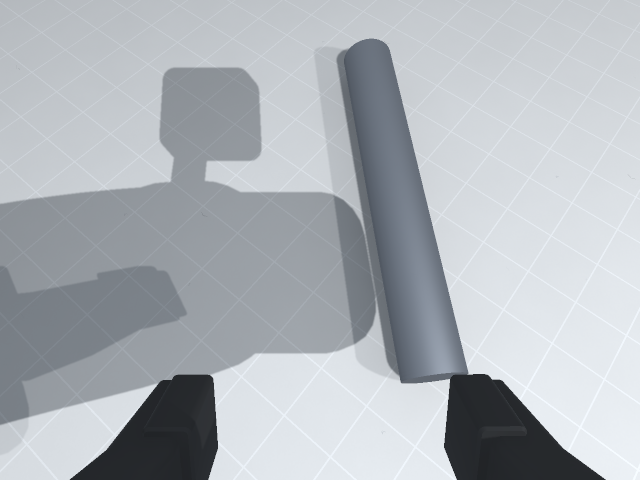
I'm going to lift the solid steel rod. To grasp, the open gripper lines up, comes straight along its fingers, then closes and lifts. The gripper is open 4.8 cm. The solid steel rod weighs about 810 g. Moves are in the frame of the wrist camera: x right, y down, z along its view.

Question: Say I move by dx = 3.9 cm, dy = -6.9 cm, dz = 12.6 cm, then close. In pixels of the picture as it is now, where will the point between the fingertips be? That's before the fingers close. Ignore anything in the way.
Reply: [402, 175]

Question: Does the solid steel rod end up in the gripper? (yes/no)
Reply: yes
